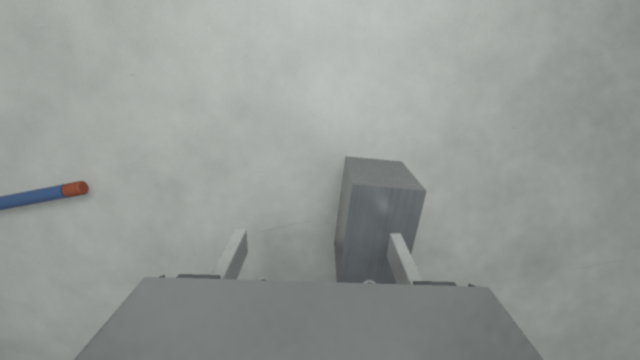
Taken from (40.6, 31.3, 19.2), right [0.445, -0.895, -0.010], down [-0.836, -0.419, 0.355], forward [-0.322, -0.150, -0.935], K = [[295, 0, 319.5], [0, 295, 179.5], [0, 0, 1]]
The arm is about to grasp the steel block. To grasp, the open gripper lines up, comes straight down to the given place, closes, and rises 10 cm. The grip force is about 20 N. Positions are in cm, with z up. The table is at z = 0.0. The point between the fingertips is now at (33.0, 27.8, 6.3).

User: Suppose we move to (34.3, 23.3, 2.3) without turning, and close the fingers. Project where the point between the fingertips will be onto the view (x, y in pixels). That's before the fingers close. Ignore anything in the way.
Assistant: (389, 219)

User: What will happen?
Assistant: It's held firmly, and lifts cleanly.

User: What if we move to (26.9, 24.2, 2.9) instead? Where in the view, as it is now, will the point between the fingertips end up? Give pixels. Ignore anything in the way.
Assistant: (325, 301)

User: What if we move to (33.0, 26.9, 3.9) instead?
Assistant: (331, 225)

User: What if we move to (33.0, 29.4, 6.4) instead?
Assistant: (289, 232)

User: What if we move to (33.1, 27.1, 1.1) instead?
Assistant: (328, 202)
